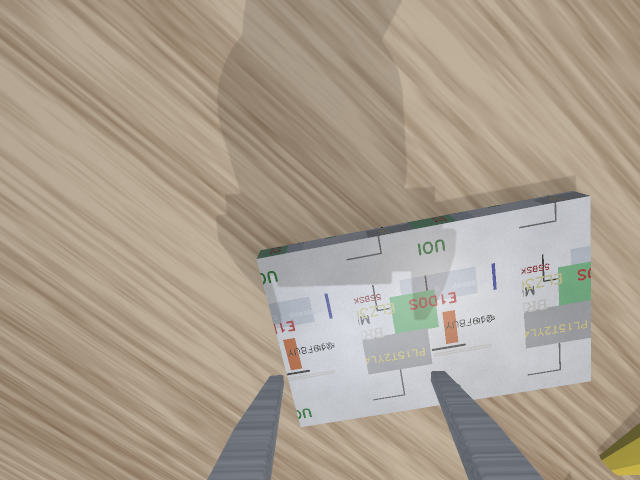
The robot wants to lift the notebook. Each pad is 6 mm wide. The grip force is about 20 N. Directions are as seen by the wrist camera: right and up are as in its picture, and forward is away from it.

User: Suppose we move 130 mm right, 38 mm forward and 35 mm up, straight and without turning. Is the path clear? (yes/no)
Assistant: no
